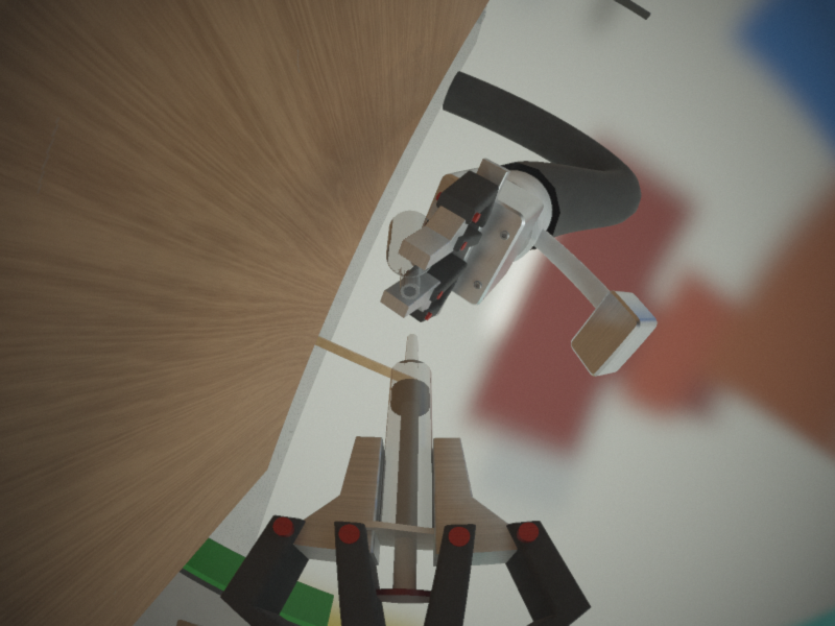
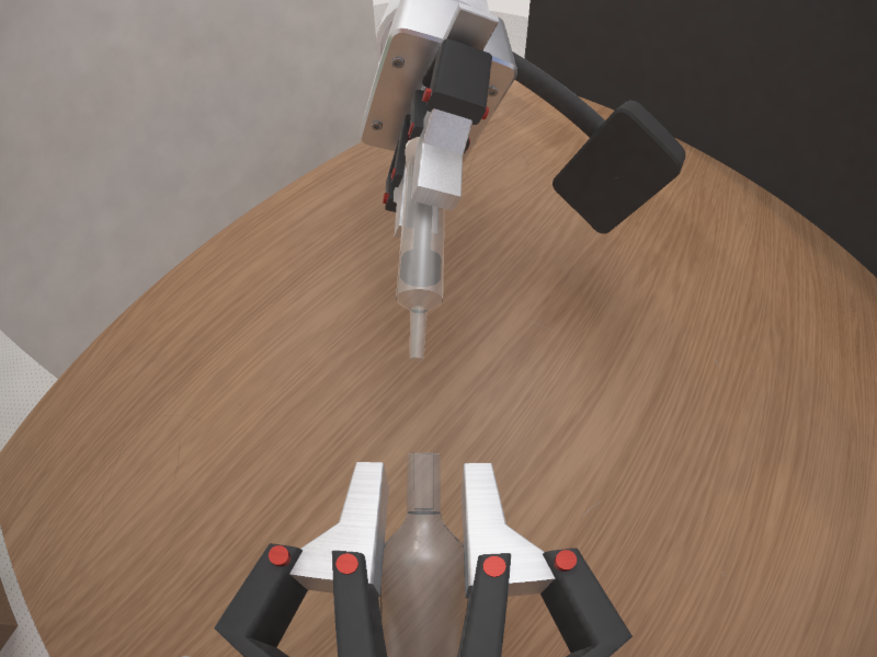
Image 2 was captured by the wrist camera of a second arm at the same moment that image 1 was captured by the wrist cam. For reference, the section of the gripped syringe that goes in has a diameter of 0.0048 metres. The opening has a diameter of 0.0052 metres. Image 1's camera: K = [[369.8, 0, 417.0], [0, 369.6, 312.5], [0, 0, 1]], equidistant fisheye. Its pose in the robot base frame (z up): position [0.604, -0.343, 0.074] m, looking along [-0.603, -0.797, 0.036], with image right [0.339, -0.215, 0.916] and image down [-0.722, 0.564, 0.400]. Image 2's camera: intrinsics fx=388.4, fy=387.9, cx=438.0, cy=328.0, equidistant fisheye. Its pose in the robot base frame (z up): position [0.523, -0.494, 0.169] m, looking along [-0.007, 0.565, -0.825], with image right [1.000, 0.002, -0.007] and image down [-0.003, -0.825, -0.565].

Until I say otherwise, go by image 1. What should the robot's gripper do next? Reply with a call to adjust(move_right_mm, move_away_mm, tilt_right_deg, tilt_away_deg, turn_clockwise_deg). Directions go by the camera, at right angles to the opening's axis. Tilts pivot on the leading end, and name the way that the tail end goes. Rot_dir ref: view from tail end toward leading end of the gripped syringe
adjust(-0.9, -2.6, 2, 2, 0)
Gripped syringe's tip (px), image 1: (412, 337)
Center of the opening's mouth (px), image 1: (409, 291)
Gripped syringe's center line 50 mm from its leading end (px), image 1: (408, 461)
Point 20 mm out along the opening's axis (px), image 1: (409, 324)
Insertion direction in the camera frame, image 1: [-0.01, -0.64, 0.76]
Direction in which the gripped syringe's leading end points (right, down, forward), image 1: [0.01, -0.62, 0.79]
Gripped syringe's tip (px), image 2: (416, 359)
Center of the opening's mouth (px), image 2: (424, 453)
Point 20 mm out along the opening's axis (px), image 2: (424, 377)
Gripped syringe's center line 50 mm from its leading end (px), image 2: (424, 210)
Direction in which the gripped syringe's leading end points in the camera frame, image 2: [-0.02, 0.92, -0.38]
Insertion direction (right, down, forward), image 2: [0.00, 0.94, -0.35]
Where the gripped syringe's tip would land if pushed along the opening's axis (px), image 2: (415, 452)
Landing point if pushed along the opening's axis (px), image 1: (412, 296)
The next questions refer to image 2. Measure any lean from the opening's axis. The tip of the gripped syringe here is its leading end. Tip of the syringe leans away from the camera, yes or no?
No
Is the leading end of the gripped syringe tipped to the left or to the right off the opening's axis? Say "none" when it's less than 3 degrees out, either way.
none
